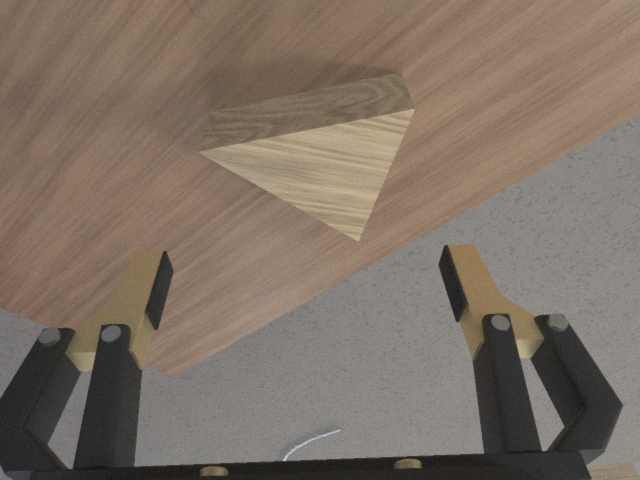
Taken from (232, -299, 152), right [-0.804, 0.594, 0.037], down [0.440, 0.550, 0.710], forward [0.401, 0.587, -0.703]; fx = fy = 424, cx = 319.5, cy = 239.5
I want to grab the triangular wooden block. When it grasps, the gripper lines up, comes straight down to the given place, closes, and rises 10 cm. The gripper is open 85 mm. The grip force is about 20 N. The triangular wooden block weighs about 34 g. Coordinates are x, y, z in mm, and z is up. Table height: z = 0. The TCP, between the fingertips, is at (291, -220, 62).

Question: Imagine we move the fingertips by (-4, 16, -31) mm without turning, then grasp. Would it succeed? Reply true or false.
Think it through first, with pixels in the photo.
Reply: Open fingertips: (228, 218) and (448, 214)
Their height above the table: 30 mm
Way in: clear.
Between the pads: nothing. They close 3 mm short of it.
Answer: false

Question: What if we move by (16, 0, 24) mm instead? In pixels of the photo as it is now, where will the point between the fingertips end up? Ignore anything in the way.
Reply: (264, 342)

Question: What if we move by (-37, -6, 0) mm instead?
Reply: (401, 188)

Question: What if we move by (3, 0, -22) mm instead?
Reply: (298, 215)

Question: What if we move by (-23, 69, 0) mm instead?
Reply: (462, 326)

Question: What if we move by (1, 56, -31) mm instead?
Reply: (382, 273)

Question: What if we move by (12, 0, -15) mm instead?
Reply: (278, 242)

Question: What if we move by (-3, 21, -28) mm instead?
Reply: (345, 229)

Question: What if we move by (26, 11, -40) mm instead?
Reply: (272, 228)
